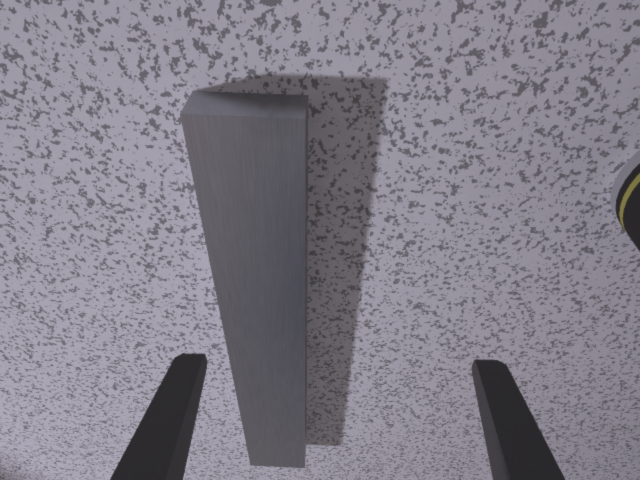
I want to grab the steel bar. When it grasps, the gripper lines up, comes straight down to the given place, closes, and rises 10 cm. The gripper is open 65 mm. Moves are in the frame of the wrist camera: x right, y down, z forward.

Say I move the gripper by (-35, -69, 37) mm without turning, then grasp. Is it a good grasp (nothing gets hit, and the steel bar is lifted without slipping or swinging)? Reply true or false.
false
